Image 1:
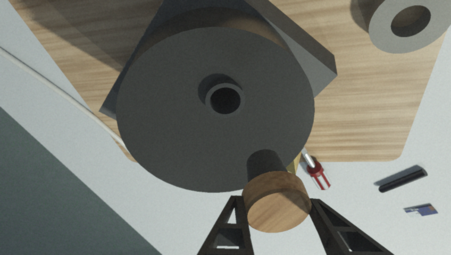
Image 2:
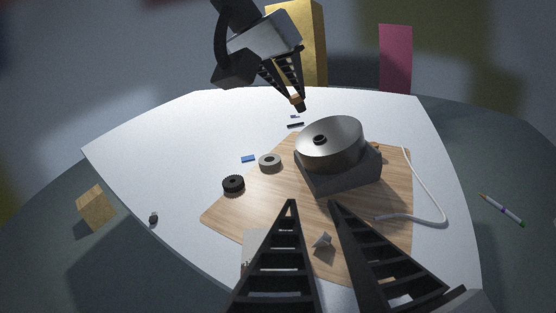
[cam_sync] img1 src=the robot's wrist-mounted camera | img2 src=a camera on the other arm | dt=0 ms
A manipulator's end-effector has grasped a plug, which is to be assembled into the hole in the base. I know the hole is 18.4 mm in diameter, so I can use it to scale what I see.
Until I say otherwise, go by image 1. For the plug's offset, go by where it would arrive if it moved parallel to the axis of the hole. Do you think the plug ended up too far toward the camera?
No
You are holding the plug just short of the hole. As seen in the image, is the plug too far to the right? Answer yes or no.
Yes
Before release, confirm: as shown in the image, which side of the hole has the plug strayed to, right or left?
Right
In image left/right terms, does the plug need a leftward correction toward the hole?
Yes
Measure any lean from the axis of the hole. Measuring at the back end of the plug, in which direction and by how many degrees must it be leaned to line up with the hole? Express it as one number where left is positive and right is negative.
+3°
